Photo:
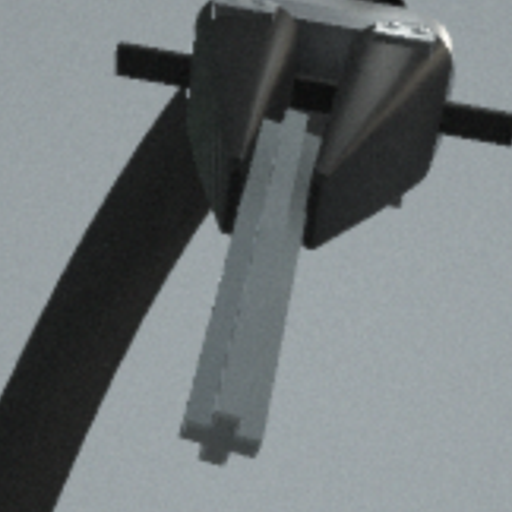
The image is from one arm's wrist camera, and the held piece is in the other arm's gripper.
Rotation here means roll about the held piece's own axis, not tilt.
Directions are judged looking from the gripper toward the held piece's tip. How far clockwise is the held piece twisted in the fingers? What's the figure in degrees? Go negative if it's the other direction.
-11
